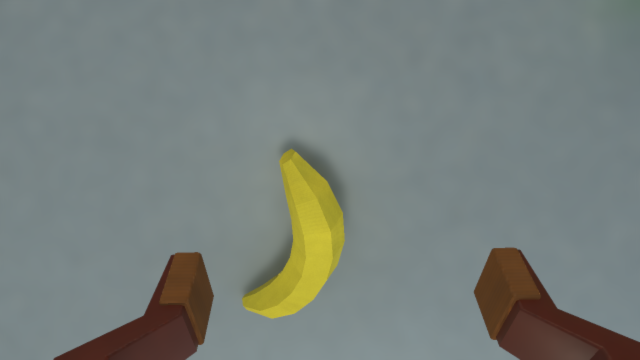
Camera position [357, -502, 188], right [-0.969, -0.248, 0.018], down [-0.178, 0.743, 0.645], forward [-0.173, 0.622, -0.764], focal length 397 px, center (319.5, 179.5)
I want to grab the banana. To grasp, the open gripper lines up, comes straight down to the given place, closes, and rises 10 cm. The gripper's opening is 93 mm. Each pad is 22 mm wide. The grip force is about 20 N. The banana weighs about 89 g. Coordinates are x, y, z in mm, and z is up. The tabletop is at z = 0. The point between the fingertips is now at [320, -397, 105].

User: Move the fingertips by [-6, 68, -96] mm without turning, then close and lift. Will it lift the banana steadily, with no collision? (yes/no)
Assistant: yes

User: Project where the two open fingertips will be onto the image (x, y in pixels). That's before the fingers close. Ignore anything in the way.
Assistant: [240, 213] and [386, 211]

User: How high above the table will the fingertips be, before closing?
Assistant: 9 mm
